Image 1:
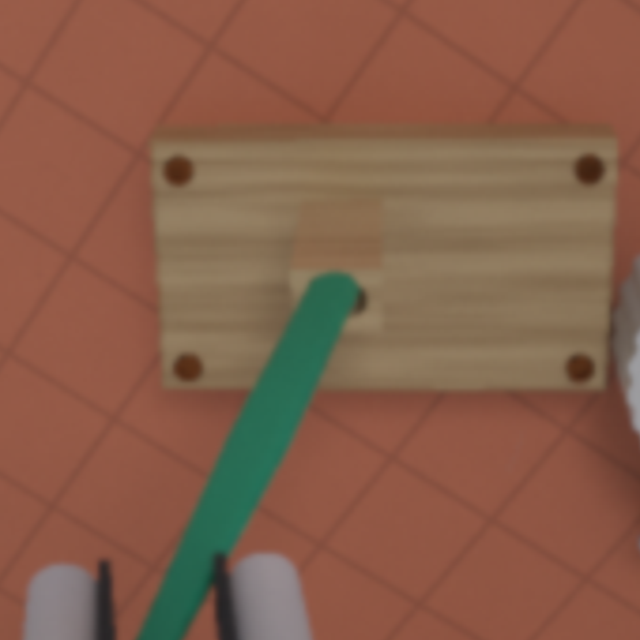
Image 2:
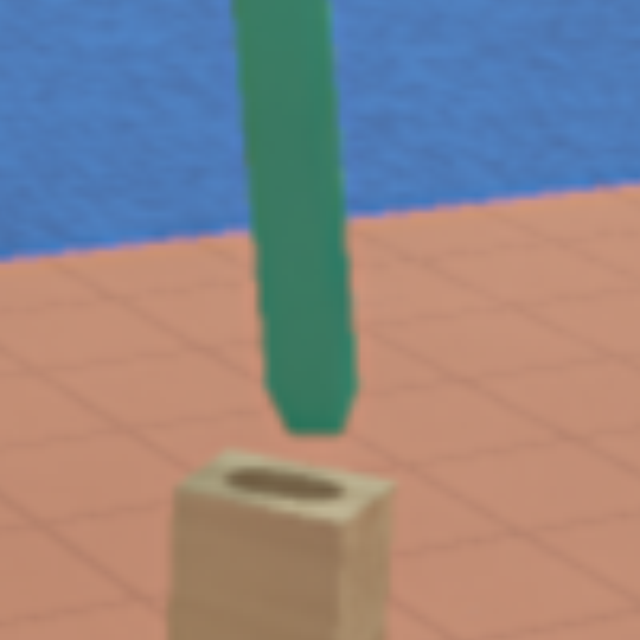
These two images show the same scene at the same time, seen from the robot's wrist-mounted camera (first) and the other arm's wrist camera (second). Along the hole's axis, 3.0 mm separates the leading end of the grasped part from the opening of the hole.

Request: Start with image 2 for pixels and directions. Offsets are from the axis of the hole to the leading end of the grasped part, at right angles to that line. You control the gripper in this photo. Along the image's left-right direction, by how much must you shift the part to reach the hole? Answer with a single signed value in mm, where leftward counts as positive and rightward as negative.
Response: +2 mm
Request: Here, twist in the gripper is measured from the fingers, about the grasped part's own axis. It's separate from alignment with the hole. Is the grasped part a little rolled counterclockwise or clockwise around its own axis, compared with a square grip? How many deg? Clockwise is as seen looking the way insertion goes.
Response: 0 degrees
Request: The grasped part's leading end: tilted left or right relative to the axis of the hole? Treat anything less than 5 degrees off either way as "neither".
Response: right
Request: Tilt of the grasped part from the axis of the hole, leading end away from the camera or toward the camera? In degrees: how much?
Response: toward, 4 degrees
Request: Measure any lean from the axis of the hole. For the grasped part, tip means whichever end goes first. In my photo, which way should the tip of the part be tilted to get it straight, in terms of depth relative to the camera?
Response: Away from the camera
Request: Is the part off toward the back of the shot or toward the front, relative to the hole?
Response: Toward the back
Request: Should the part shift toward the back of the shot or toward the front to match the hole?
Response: Toward the front
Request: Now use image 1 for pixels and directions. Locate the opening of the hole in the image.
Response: (336, 300)
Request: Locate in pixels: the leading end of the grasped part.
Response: (338, 279)
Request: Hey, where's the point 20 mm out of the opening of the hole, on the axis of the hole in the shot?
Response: (332, 348)
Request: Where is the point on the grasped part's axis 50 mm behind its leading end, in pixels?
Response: (275, 407)
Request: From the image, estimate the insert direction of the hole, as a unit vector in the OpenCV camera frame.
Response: [0.11, -0.35, 0.93]
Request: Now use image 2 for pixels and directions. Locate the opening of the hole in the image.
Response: (284, 484)
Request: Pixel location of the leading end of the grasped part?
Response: (315, 434)
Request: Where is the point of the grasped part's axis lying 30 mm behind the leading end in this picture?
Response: (286, 77)
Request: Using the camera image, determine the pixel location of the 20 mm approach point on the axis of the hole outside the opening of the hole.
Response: (296, 250)
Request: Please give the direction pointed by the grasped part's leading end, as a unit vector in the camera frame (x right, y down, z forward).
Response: [0.10, 0.96, 0.27]
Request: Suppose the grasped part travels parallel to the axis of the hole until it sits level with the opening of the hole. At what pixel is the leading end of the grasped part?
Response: (313, 467)
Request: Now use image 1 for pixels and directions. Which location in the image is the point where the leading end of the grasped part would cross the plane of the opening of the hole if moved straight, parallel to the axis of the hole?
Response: (338, 272)
